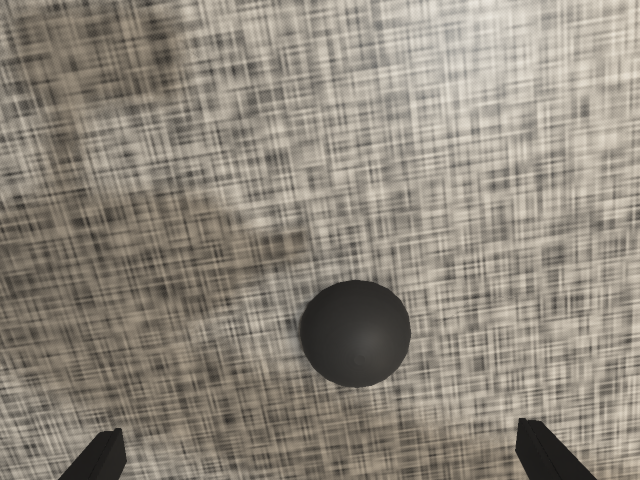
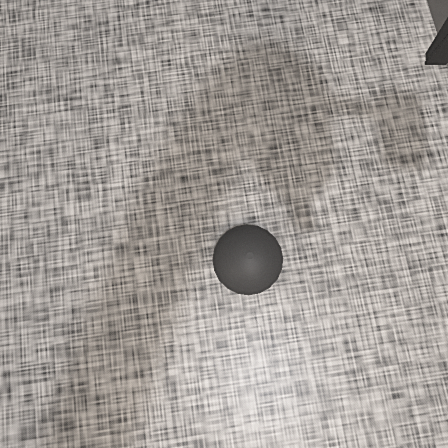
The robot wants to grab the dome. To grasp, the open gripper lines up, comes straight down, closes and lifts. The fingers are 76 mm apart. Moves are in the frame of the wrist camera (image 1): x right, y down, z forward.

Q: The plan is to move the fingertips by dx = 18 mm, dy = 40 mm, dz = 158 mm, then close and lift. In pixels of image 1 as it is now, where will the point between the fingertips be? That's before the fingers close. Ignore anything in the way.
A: (358, 404)

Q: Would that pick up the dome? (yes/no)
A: no

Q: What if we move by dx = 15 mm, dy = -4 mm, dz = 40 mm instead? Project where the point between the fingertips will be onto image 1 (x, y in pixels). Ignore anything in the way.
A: (376, 371)

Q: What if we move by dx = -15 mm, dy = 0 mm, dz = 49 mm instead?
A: (268, 377)
